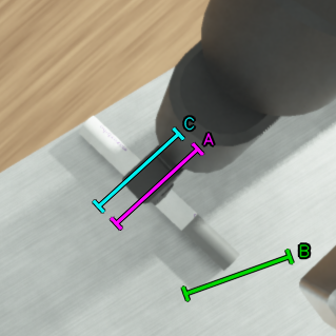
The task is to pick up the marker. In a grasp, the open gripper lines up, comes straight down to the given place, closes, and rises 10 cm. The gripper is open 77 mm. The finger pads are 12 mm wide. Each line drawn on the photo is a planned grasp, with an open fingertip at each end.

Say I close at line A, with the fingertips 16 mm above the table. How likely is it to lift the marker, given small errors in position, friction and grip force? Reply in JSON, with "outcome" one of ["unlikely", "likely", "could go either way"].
{"outcome": "unlikely"}
